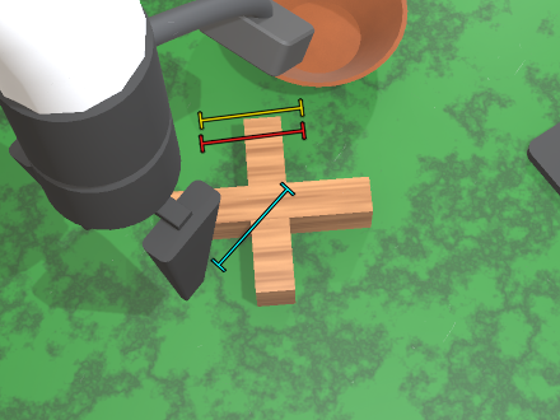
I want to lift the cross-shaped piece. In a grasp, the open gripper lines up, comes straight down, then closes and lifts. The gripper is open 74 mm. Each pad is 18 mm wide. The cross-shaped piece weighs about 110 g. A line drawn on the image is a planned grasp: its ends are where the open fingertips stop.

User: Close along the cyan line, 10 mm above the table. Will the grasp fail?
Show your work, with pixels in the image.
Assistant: Open fingertips: [218, 265] and [287, 189]
Way in: a finger hits the cross-shaped piece at [285, 168].
Answer: Yes
